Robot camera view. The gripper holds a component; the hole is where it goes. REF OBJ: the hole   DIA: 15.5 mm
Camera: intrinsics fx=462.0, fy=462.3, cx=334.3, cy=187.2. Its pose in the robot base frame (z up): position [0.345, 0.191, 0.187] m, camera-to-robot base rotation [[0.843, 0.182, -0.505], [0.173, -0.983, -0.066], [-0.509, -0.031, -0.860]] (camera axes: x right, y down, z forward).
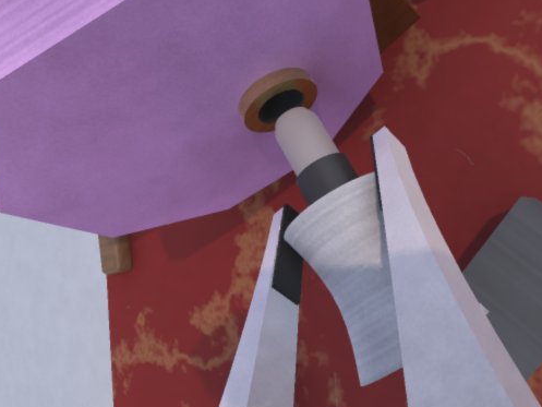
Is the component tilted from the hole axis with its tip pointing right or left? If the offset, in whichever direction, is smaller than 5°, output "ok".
ok
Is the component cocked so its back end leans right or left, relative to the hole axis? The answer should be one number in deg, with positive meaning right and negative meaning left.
0
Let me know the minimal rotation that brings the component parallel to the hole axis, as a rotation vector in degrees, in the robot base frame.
[0, 0, 0]
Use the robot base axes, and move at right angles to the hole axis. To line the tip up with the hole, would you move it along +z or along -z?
+z
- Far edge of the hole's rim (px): x=287, y=117
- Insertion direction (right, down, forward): [-0.48, -0.82, 0.31]
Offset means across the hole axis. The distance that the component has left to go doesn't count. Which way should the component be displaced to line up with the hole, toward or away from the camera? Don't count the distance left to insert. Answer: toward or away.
toward
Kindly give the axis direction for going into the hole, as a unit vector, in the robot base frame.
[-0.71, 0.70, 0.00]
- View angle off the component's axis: 62°
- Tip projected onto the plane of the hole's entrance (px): x=285, y=108
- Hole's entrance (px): x=281, y=107
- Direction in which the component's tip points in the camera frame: [-0.48, -0.82, 0.31]
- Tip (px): x=291, y=118
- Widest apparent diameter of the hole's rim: 48 px
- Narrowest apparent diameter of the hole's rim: 25 px
